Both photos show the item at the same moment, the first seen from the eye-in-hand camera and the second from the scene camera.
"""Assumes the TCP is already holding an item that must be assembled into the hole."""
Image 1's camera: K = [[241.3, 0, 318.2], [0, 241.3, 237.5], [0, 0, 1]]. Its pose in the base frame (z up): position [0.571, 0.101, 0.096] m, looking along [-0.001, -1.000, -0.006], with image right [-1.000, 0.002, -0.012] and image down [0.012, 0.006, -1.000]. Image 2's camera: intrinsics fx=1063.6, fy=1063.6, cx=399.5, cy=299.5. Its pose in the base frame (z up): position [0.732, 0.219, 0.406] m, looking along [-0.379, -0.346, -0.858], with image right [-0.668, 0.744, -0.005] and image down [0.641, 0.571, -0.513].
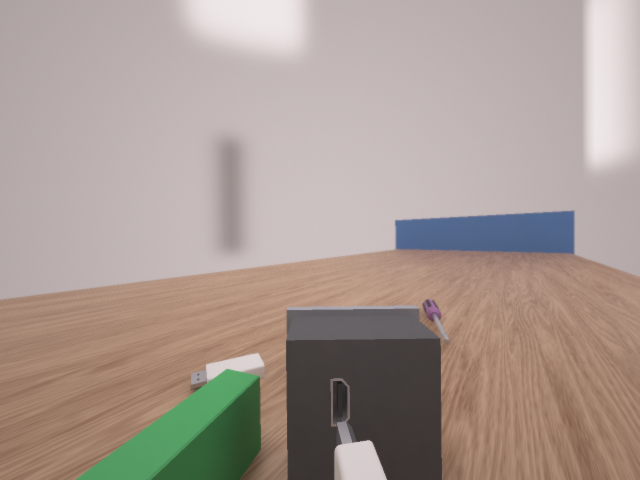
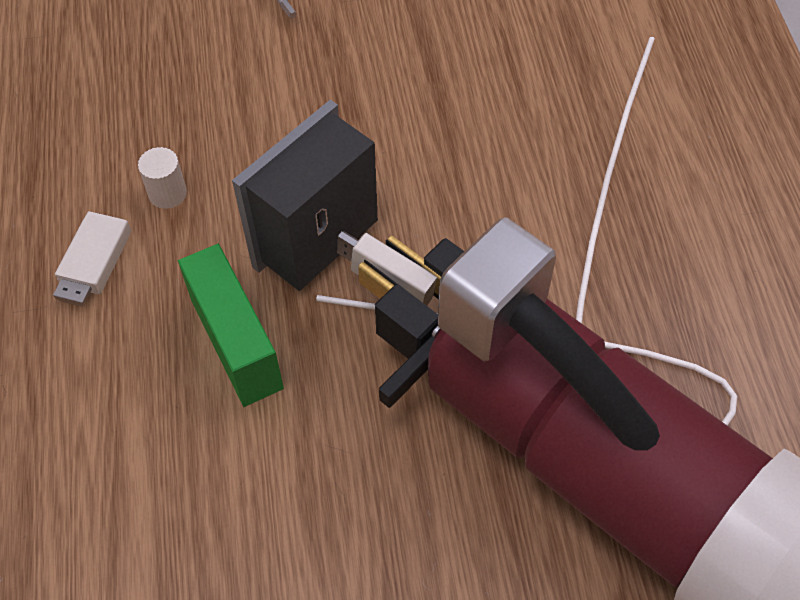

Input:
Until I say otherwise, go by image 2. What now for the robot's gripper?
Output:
Swing the item's rear end 5 deg toward the bottom of the picture and 9 deg nearer to the camera, pivoting on its tip. Move the item 2 mm toward the top of the picture and 4 mm nearer to the camera. Then slide it straight in.
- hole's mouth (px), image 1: [340, 402]
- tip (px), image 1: [343, 442]
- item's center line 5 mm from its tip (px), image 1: [348, 460]
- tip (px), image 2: [340, 240]
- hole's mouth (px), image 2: [321, 220]
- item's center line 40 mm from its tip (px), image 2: [419, 290]
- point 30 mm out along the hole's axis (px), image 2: [374, 260]
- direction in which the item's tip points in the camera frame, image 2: [-0.83, -0.52, 0.19]
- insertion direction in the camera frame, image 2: [-0.74, -0.57, 0.35]
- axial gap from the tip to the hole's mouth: 10 mm
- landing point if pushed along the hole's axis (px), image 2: [322, 227]
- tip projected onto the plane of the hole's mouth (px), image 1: [340, 416]
